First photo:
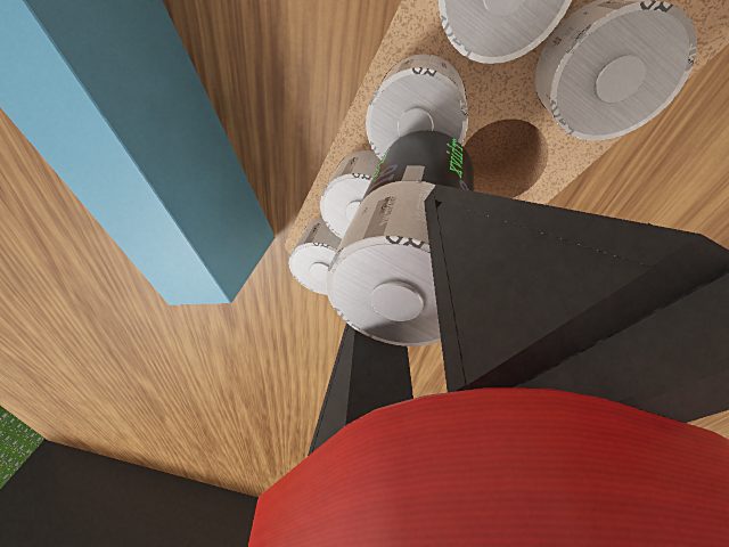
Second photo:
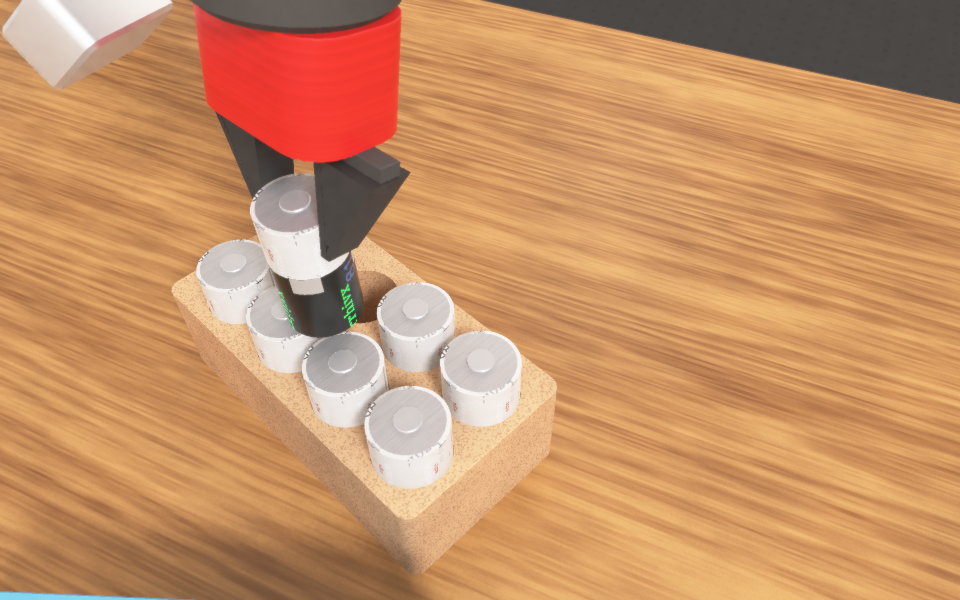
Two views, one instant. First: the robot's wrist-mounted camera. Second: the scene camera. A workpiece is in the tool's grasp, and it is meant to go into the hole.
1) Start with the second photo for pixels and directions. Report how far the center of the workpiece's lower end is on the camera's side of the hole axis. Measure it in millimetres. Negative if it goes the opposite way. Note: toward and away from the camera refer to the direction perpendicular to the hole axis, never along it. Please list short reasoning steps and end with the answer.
The second photo: leading end at (325, 307), hole at (362, 296)
The first photo: leading end at (424, 178), hole at (501, 163)
Let g be the gap along the axis, d the offset away from the second photo's camera, and s the offset to the right in the second photo
s ≈ -17.1 mm
In the second photo it looks -1.9 mm out along the axis: 0.68 g + 0.74 d + 0.03 s = -1.9
In the first photo it looks -24.7 mm across the axis (right is positive): 1.0 d + 0.05 s = -24.7
Solving: g = 23.9 mm, d = -23.8 mm
=> 23.8
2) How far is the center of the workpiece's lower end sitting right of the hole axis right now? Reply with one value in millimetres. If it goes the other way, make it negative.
-17.1
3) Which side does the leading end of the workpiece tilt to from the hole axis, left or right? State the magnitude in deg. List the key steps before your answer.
Leading end at (325, 307)
50 mm back along its center line: (301, 224)
If it were straight, that would be at (304, 220)
The difference has a component of 3.9 px left
At about 2.71 px/mm, that's 3.9 / 2.71 = 1.4 mm
Its rear end leans asin(1.4 / 50) = 2° that way, so its leading end points right
=> Right, 2 degrees
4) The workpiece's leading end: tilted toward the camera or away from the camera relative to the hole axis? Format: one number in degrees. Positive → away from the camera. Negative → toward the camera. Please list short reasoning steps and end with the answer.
If it were straight, the workpiece would be seen about 42° from end-on
It's seen about 40° from end-on
Its rear end leans 42 - 40 = 2° toward the camera, so its leading end points away from the camera
=> 2
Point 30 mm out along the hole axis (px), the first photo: (511, 200)
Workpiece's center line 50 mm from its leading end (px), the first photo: (404, 267)
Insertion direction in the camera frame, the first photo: [0.19, -0.66, 0.73]
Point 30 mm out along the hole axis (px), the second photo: (354, 251)
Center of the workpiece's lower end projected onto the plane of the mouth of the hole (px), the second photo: (333, 342)
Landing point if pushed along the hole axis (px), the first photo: (427, 152)
